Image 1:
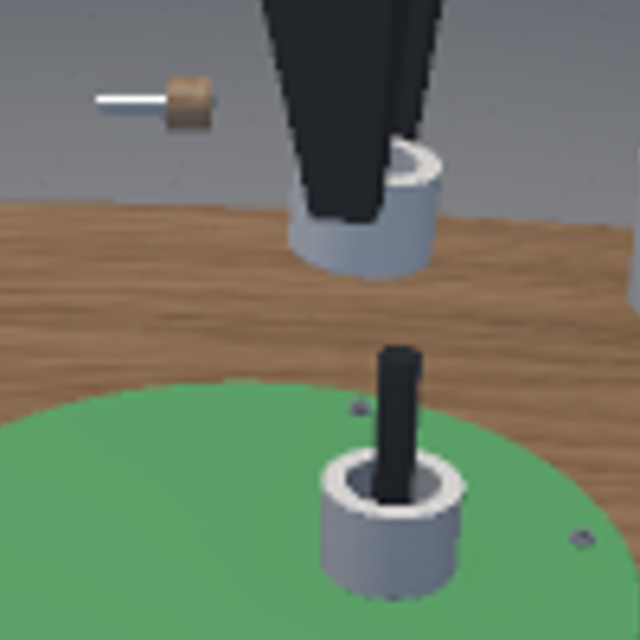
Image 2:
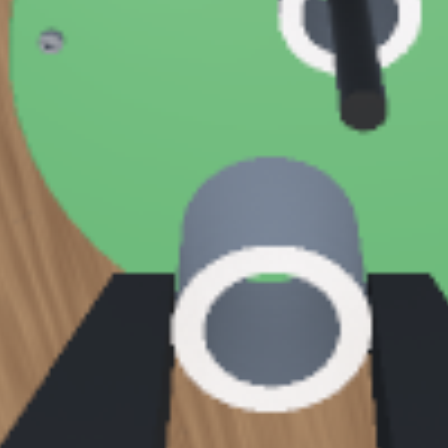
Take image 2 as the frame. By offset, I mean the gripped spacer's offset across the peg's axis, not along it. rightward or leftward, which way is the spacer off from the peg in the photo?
leftward

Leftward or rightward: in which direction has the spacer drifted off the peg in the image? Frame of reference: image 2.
Leftward

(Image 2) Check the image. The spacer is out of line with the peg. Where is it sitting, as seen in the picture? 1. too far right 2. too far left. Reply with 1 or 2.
2

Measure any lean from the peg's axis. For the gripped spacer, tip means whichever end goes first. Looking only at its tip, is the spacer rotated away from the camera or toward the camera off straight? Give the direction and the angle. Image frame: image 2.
Away from the camera, 5°

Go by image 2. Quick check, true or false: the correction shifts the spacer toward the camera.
True

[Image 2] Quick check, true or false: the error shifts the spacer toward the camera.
False
